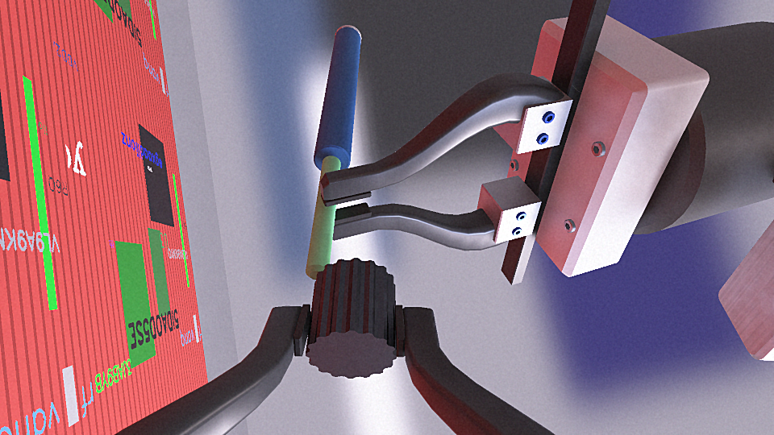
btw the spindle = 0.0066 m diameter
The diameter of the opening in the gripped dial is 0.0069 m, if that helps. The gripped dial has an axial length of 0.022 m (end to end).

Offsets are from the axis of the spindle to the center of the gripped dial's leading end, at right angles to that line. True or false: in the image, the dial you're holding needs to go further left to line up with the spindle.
True
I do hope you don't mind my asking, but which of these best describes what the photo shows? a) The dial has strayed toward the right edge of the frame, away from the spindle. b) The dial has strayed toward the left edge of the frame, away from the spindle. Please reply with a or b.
a
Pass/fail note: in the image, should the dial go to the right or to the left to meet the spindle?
To the left
